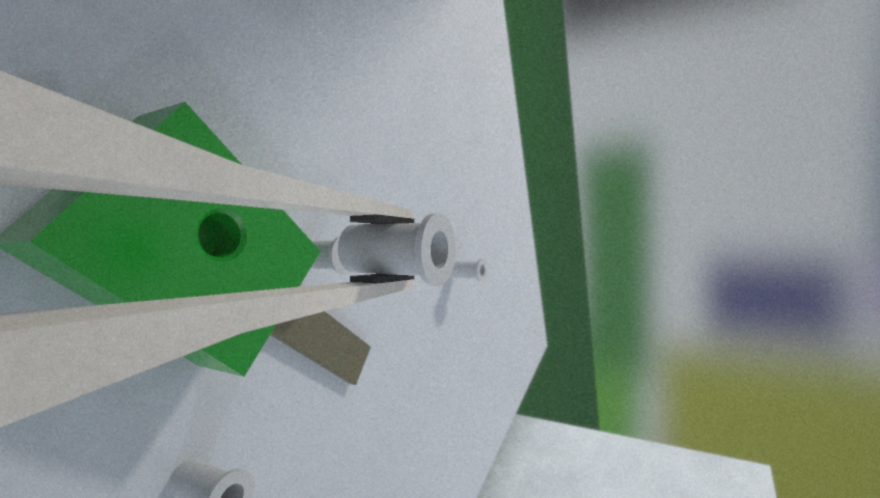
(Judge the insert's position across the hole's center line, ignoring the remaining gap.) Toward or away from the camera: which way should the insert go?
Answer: Toward the camera

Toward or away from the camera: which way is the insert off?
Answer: Away from the camera

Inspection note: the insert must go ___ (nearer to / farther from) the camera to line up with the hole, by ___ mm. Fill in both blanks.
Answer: Nearer to, 4 mm

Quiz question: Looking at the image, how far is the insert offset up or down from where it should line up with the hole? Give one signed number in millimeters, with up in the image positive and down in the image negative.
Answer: -5 mm

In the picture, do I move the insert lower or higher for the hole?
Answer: Move it higher in the picture.

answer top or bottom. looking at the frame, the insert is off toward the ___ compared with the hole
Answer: bottom

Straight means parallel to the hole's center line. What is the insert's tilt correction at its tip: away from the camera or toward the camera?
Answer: The tip needs 2° away from the camera.
